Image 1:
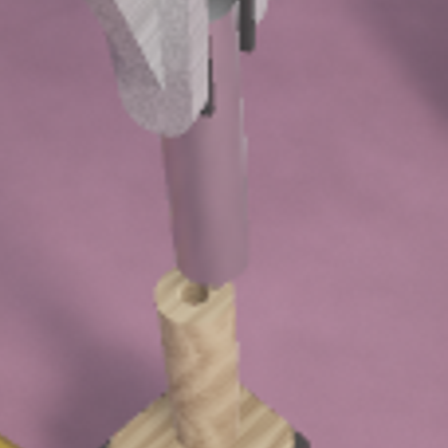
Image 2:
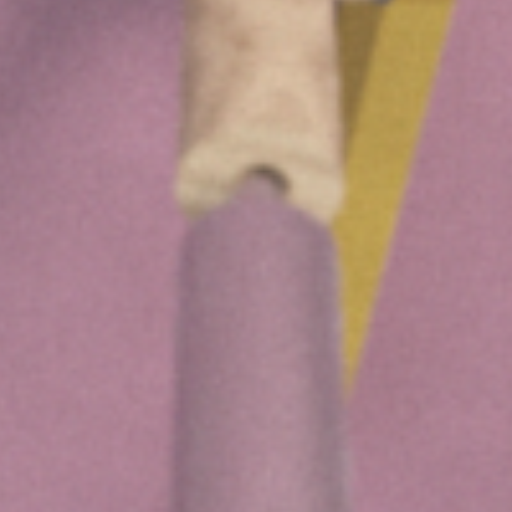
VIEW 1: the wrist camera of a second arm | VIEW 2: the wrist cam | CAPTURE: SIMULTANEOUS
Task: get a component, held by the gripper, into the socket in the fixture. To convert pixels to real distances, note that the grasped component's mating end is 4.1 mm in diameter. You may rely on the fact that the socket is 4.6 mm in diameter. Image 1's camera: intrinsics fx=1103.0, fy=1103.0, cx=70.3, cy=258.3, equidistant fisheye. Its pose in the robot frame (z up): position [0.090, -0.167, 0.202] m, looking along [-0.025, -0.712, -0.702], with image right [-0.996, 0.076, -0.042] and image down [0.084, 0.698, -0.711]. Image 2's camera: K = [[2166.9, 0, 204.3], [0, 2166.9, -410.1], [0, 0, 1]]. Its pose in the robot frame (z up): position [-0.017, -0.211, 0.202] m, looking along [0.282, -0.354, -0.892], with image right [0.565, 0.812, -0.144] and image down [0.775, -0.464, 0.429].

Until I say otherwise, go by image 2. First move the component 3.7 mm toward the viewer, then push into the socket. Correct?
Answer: Not yet. That move goes the wrong way. Shift the component 3.7 mm away from the viewer. Then push it straight in.
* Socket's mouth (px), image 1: (194, 293)
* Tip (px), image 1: (214, 283)
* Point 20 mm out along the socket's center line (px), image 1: (185, 208)
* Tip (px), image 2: (257, 190)
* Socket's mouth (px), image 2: (259, 188)
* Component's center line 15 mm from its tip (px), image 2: (259, 351)
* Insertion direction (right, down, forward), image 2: [0.01, -0.48, 0.88]
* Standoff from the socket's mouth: 4.0 mm
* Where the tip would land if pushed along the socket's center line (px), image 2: (256, 151)
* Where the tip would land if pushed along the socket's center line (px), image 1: (215, 299)
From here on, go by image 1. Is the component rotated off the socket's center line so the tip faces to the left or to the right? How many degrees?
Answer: 0 degrees
